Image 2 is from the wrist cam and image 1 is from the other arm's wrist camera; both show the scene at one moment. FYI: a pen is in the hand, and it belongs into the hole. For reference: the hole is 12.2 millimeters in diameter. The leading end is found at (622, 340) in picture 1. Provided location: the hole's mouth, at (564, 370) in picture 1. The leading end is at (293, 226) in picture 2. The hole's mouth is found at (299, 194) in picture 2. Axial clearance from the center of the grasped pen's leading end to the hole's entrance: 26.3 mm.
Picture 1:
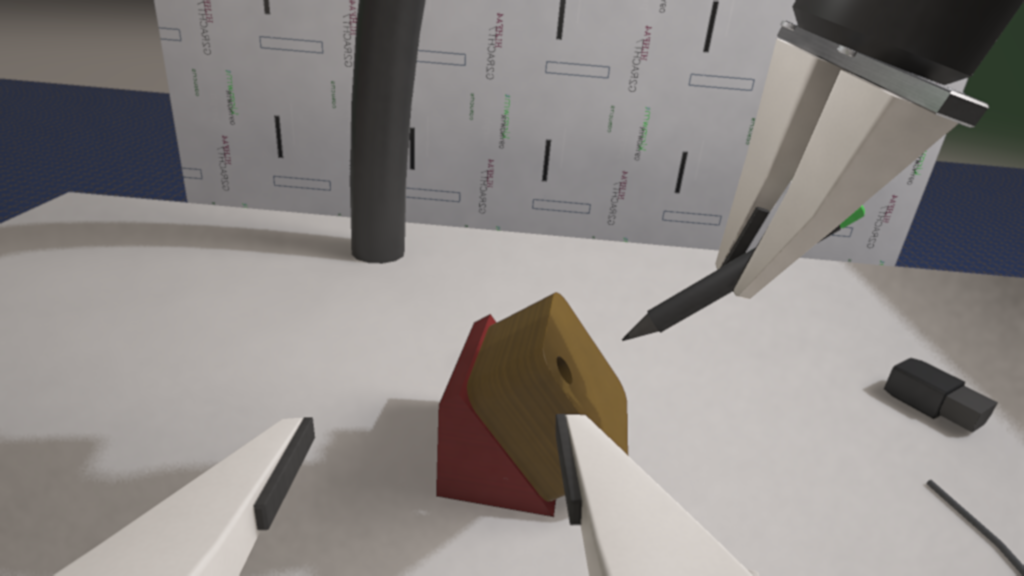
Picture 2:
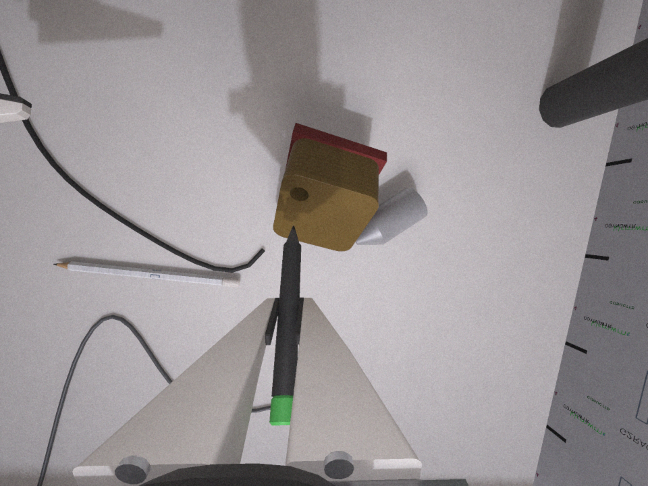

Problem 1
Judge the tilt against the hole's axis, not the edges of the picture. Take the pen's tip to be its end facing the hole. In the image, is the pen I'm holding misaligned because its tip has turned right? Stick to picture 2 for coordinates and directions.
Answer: No

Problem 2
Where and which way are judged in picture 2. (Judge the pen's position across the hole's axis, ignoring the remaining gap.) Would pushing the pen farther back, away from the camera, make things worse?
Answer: No
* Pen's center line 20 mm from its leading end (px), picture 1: (667, 313)
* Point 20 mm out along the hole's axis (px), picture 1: (608, 349)
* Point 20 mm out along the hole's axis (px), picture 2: (293, 218)
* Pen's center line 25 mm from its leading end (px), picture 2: (291, 263)
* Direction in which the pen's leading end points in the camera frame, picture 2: [-0.02, -0.82, 0.57]
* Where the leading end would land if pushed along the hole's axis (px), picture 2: (301, 194)
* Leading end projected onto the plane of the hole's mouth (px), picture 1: (563, 367)

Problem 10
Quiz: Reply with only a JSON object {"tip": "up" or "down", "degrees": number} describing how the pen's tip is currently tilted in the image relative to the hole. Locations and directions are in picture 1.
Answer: {"tip": "down", "degrees": 5}

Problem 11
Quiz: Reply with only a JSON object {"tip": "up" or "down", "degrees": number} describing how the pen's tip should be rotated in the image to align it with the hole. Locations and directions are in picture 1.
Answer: {"tip": "up", "degrees": 5}

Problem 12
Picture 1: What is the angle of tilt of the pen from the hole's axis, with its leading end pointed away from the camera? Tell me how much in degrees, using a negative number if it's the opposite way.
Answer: -6

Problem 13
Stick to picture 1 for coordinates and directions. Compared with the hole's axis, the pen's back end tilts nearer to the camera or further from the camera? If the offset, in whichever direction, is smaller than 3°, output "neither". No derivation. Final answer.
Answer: Further
